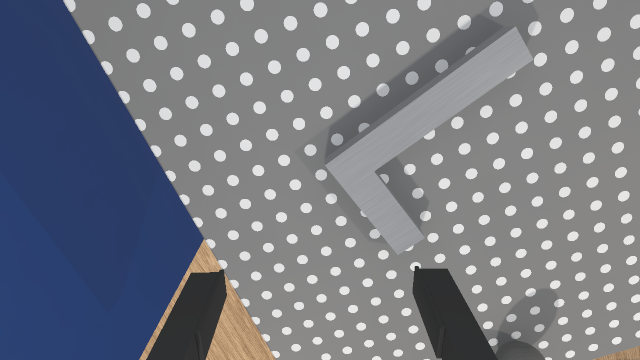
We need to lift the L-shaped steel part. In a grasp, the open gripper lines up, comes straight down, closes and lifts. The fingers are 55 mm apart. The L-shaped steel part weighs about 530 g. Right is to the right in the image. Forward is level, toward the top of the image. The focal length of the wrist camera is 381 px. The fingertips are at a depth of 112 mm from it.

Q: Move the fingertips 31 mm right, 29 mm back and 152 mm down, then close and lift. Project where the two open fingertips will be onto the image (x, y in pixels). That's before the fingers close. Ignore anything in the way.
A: (323, 182) and (402, 180)

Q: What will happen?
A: It swings in the fingers, since they grip too far from its center of mass.

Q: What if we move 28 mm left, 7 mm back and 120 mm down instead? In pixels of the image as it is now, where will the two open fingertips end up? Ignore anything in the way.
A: (223, 168) and (316, 167)

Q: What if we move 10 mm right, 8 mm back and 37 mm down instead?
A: (273, 239) and (413, 237)
